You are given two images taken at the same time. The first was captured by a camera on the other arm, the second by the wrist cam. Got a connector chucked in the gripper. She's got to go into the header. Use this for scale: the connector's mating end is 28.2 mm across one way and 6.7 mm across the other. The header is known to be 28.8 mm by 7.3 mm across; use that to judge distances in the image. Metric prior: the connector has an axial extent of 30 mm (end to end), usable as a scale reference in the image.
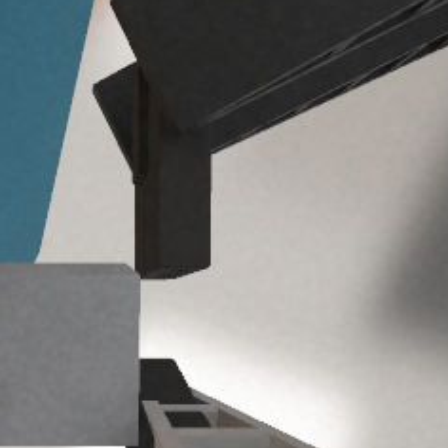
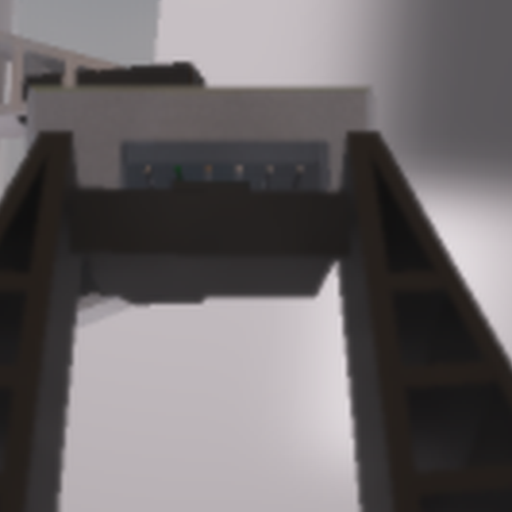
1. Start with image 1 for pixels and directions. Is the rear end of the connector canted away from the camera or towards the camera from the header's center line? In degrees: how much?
0°
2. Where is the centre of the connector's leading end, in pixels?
(167, 274)
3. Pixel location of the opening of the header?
(63, 277)
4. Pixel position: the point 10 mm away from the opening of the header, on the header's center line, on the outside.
(63, 208)
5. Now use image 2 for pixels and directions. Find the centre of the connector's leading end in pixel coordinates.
(210, 274)
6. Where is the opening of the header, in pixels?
(224, 165)
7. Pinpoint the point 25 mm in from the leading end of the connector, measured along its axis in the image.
(209, 232)
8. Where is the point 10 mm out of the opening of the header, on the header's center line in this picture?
(225, 144)
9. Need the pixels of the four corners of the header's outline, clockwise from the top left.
(119, 139), (328, 139), (330, 190), (117, 191)
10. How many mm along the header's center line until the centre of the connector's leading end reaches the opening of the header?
0 mm
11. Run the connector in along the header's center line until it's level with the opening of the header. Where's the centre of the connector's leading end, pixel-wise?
(210, 274)
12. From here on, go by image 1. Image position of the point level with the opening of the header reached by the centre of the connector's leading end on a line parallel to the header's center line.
(167, 276)
